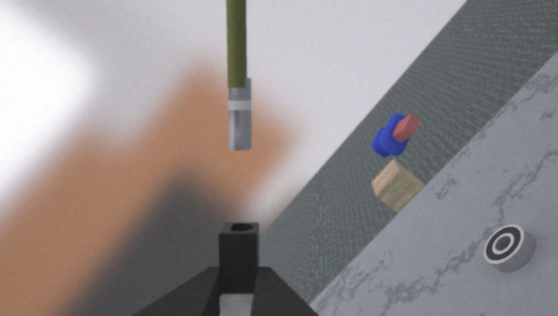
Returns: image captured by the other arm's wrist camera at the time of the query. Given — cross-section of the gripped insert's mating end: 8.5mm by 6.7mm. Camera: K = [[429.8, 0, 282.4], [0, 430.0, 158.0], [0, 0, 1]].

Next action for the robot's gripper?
It's lined up and straight, so guide it straight in.
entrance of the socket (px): (239,227)
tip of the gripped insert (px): (238,149)
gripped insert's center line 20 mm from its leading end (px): (237,84)
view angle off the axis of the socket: 73°
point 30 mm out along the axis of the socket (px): (238,134)
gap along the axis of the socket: 25 mm
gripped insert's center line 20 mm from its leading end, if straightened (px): (237,84)
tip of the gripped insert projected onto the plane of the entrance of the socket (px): (239,227)
